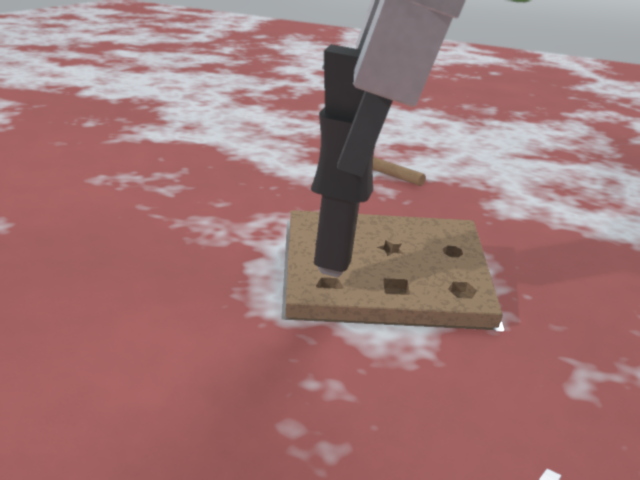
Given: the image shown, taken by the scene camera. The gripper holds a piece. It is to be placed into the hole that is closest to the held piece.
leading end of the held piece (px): (331, 272)
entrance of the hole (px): (329, 283)
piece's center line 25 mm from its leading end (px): (338, 216)
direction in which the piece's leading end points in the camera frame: [-0.10, 0.87, 0.48]
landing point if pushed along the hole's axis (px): (329, 289)

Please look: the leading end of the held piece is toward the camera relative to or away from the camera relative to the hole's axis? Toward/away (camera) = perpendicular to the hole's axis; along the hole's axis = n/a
toward

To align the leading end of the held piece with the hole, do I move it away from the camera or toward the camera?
away

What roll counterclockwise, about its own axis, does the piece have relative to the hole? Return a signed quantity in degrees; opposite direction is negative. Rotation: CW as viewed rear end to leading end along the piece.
-16.6

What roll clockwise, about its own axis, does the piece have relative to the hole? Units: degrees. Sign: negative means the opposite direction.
16.6

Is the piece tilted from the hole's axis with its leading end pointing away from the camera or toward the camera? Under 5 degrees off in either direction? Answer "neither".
toward

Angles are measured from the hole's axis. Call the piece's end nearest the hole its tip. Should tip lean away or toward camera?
away
